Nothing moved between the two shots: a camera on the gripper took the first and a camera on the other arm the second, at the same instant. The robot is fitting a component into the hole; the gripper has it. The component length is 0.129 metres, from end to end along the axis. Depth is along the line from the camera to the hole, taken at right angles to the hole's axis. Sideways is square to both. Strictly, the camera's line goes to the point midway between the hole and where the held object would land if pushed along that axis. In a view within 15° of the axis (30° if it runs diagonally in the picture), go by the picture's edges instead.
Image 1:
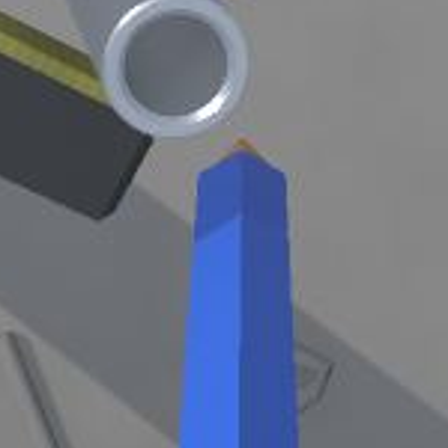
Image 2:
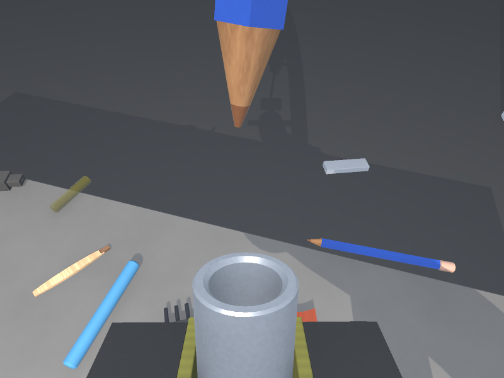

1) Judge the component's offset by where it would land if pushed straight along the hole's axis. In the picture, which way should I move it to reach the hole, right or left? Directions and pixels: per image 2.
right

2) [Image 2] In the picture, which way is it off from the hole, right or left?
left

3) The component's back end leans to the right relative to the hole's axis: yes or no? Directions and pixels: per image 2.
yes

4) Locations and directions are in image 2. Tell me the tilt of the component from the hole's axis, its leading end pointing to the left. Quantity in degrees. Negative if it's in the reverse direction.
+6

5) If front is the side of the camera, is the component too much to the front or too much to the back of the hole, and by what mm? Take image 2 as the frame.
Too much to the back, 1.8 mm.

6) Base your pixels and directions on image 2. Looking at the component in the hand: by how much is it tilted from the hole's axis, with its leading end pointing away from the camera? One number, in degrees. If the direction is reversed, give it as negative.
+11
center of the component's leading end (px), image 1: [242, 143]
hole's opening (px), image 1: [177, 69]
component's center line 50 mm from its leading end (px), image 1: [239, 409]
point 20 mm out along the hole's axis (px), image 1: [214, 134]
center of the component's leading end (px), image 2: [237, 126]
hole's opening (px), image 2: [245, 278]
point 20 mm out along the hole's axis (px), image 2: [246, 152]
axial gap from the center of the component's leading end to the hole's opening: 23.2 mm
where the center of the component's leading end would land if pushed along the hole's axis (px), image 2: [238, 271]
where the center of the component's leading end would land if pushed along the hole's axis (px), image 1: [196, 66]

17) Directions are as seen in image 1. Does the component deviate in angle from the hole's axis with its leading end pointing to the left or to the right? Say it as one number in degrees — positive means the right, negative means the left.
+11

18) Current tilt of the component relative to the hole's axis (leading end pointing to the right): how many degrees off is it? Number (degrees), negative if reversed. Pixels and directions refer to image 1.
+11
